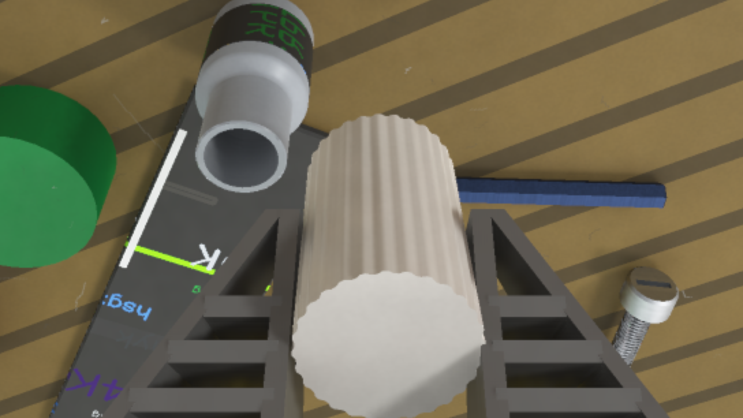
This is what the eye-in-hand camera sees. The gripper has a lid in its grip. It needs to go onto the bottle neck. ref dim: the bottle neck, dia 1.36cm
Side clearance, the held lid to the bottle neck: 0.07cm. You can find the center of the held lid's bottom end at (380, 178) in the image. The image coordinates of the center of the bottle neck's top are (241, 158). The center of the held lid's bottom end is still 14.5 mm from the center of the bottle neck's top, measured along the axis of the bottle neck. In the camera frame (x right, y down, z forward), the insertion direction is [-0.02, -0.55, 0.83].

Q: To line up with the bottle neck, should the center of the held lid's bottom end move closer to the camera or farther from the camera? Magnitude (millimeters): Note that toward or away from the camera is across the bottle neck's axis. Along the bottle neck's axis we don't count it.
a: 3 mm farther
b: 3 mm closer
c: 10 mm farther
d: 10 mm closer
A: c
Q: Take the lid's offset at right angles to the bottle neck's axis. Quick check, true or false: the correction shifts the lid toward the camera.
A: False
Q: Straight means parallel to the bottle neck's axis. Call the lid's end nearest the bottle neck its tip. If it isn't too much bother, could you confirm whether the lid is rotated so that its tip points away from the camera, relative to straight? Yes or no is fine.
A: Yes
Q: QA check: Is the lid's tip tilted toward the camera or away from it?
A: The tip is tilted 7° away from the camera.
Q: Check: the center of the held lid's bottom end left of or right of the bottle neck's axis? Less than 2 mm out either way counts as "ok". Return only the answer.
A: Right
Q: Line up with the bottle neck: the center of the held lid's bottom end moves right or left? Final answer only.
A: Left
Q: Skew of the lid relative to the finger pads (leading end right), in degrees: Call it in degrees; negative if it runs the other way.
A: -2
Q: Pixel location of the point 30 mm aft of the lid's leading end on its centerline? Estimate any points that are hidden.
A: (388, 337)
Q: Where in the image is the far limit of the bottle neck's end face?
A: (240, 193)
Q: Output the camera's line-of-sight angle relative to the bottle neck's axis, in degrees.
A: 39°
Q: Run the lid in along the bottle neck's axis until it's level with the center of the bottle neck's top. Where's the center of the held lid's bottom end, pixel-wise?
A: (378, 114)
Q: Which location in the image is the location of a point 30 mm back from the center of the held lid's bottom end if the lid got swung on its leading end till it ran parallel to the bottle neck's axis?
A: (386, 364)
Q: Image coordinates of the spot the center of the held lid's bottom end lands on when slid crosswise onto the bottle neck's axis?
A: (229, 224)
